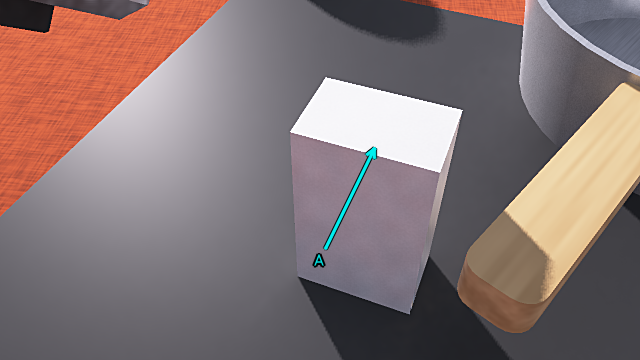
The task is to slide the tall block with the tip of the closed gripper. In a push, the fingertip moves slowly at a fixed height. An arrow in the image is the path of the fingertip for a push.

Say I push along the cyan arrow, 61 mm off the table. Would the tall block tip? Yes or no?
Yes
